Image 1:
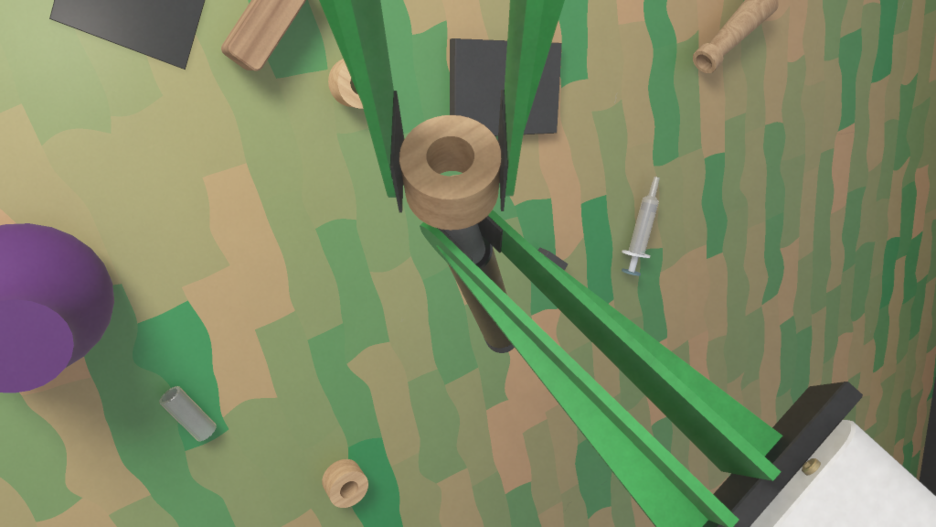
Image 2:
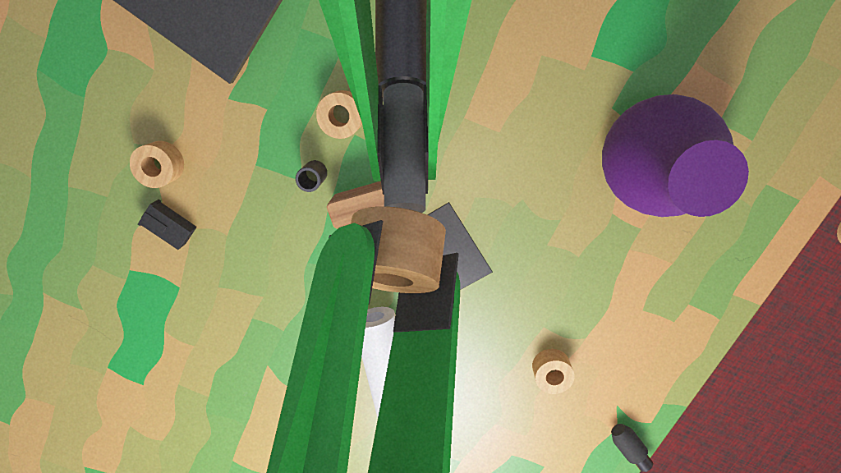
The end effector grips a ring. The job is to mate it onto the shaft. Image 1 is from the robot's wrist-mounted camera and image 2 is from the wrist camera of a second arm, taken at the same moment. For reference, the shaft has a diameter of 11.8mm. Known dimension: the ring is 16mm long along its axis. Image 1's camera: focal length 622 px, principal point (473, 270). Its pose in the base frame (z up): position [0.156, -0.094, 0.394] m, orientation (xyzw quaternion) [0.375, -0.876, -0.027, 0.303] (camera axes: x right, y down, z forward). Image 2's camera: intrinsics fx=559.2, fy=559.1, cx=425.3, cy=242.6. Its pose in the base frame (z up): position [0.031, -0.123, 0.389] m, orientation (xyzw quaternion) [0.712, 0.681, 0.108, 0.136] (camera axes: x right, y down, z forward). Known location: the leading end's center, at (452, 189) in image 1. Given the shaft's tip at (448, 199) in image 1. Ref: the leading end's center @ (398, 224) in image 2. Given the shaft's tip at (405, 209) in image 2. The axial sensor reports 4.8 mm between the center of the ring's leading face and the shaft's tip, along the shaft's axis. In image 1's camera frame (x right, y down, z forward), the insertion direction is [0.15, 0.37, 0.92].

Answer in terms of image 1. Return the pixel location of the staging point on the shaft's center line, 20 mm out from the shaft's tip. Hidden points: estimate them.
(433, 162)
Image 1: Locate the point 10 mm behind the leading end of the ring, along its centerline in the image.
(451, 168)
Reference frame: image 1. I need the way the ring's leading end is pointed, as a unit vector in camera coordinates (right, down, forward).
[0.00, 0.43, 0.90]
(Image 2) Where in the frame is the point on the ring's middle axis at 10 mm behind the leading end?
(393, 259)
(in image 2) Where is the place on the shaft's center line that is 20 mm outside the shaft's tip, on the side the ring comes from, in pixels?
(406, 279)
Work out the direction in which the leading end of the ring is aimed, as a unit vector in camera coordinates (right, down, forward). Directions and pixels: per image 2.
[0.13, -0.94, 0.32]
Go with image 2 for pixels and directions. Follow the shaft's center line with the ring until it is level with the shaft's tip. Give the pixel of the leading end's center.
(398, 208)
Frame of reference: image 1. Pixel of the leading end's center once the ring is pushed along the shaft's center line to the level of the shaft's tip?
(455, 197)
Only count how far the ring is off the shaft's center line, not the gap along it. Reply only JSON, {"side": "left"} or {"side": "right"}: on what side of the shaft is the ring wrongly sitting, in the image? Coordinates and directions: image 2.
{"side": "left"}
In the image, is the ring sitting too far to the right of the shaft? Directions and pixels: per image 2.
No
